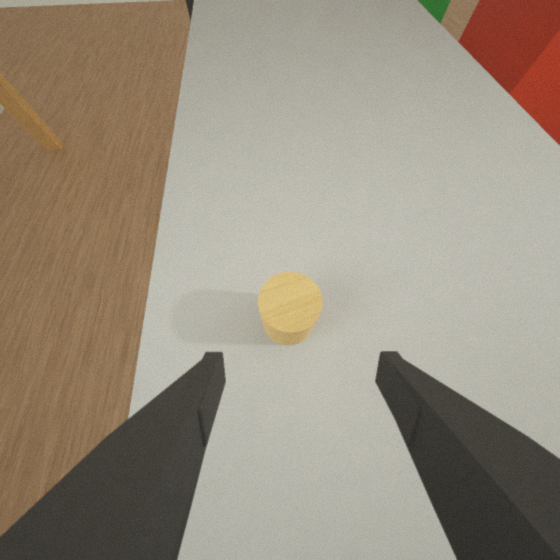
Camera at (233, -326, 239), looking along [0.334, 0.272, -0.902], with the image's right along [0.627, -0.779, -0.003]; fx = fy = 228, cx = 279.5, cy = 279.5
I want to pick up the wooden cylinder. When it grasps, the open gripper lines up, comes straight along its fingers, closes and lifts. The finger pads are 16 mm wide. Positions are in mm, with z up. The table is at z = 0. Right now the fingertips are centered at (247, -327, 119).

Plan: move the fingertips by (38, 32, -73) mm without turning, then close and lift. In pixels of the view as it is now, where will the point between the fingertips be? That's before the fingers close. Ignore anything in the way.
(290, 313)

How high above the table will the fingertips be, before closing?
46 mm

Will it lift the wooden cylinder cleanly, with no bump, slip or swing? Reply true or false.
true
